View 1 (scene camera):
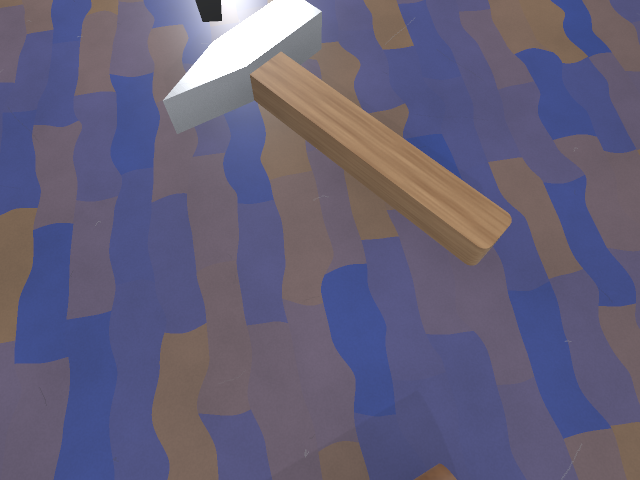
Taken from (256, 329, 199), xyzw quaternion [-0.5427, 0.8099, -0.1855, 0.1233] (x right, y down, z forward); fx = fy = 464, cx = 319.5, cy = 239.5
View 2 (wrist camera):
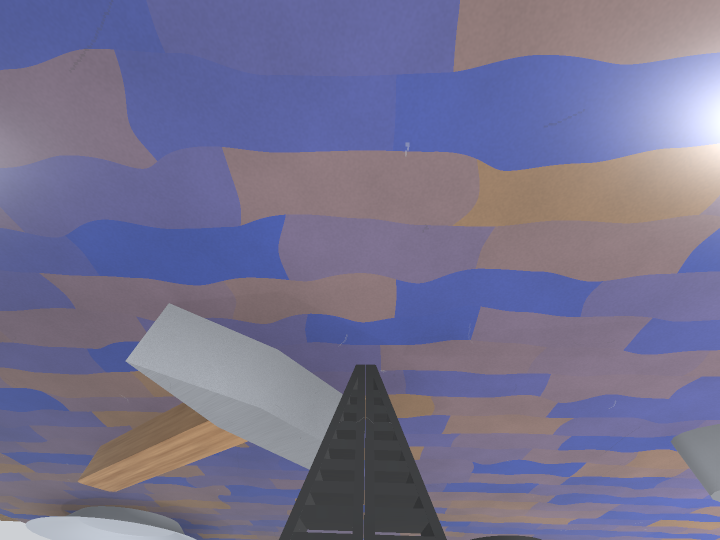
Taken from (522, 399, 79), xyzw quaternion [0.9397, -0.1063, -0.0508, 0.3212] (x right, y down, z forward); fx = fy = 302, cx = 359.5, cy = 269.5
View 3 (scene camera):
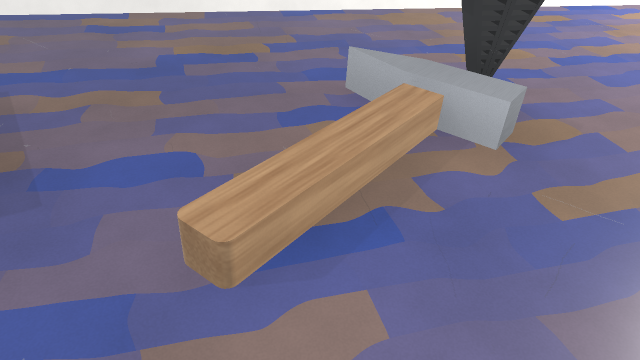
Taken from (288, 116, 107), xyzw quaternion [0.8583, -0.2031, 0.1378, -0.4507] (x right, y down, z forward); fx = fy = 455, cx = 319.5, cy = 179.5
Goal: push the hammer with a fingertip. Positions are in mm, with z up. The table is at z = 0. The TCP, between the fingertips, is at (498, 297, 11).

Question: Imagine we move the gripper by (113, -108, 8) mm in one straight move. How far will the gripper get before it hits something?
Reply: All the way
